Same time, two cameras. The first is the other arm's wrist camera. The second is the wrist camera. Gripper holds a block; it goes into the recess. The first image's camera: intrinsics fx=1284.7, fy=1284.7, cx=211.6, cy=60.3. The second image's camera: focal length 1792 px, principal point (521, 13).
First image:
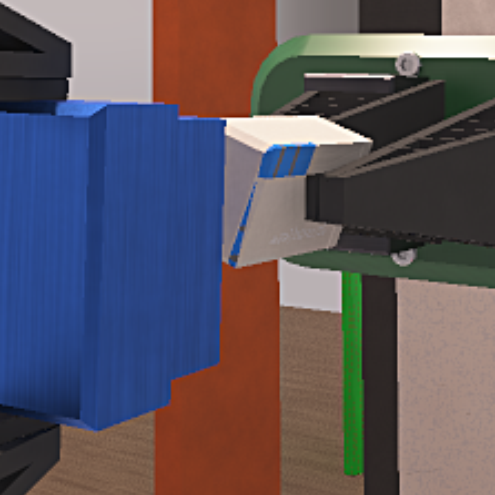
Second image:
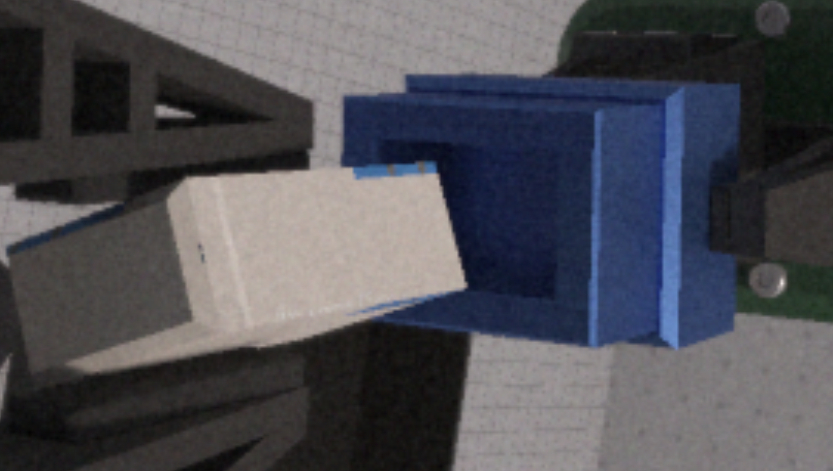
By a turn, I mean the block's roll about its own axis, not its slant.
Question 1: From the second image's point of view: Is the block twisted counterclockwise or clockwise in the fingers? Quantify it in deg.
20° counterclockwise
